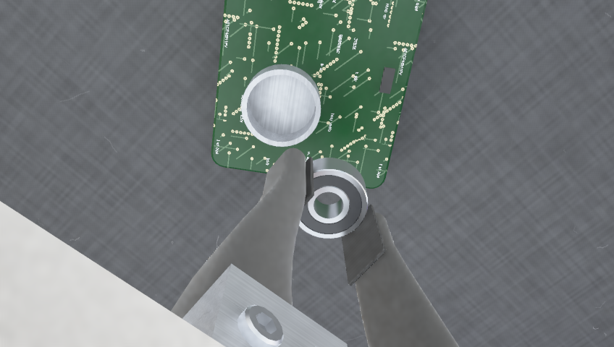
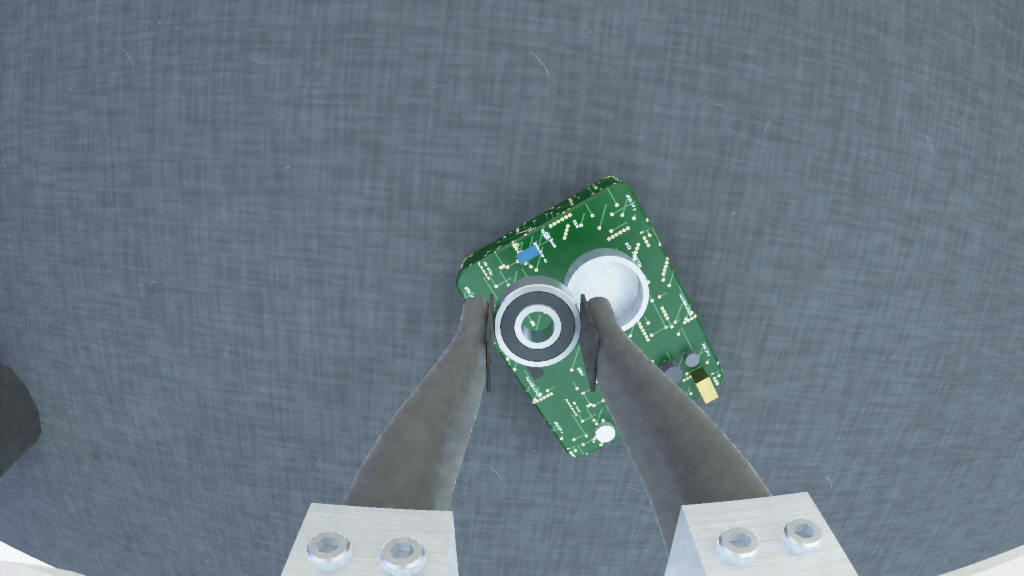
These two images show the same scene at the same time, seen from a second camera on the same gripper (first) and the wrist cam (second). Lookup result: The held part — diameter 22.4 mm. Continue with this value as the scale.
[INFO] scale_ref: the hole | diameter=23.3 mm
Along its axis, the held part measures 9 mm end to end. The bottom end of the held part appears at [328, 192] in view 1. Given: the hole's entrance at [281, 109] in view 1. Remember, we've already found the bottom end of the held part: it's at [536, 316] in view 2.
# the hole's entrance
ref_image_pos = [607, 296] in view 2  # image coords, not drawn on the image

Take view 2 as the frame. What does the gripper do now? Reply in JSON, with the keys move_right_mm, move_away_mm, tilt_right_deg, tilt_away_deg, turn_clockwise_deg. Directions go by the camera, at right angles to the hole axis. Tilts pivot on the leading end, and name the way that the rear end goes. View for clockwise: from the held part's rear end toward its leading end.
{"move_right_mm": 21.3, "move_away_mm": 10.5, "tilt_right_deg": -1, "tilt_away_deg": 2, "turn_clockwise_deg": 0}
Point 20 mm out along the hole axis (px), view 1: [277, 126]
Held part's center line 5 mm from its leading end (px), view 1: [328, 199]
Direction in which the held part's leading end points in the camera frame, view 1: [0.04, -0.40, 0.91]
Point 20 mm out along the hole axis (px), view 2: [618, 320]
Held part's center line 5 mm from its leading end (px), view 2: [537, 322]
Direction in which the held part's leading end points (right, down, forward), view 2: [0.00, -0.28, 0.96]
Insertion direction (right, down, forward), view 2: [0.01, -0.32, 0.95]
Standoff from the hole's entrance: 27.4 mm
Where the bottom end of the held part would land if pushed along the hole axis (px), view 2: [534, 283]
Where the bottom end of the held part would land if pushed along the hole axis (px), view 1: [325, 159]
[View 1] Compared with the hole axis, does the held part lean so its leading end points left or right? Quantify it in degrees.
Right, 2°
